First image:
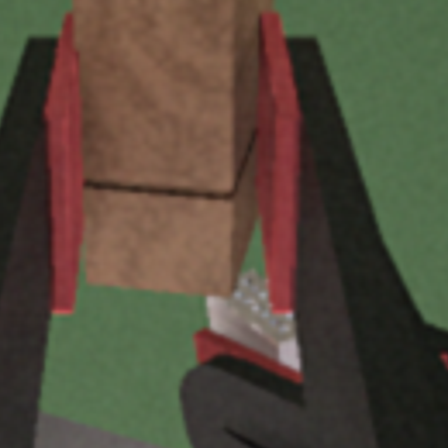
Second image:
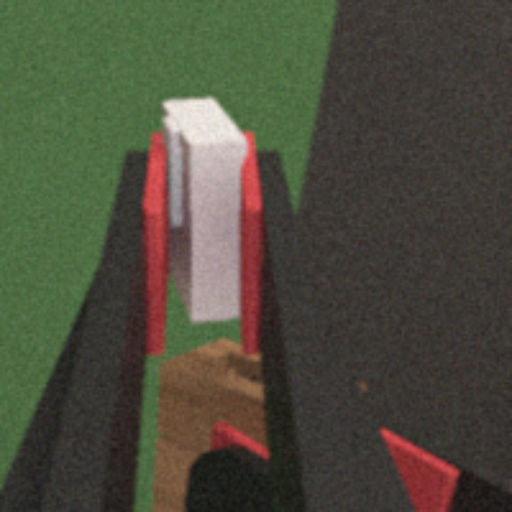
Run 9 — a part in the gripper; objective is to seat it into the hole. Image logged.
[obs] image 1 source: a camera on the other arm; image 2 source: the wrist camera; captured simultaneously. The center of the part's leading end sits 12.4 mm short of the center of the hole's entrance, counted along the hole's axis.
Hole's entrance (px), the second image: (262, 373)
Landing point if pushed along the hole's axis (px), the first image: (266, 208)
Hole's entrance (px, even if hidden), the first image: (184, 227)
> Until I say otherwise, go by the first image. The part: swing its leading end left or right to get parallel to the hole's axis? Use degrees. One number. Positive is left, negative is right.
-8
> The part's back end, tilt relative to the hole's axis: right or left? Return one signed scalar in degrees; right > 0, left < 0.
8
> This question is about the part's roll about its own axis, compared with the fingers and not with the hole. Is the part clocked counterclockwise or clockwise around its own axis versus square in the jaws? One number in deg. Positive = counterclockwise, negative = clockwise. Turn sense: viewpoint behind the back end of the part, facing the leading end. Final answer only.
12
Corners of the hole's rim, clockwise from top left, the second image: (199, 363), (228, 351), (326, 383), (300, 397)
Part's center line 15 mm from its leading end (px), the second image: (202, 190)
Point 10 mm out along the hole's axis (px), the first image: (185, 307)
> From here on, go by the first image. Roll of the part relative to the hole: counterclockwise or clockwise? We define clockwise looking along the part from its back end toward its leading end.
Clockwise
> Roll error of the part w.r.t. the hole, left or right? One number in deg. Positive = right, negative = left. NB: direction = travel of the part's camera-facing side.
39
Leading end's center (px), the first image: (264, 305)
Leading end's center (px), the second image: (202, 293)
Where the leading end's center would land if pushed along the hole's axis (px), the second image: (196, 377)
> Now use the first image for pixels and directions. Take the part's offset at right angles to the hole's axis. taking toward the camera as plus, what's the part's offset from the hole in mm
-4.1 mm
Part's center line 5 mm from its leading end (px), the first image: (270, 342)
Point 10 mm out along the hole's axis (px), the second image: (268, 307)
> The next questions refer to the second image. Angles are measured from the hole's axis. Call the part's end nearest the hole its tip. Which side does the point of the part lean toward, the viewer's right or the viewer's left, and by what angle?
The viewer's right, 3°
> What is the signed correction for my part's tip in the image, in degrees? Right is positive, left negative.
-3°
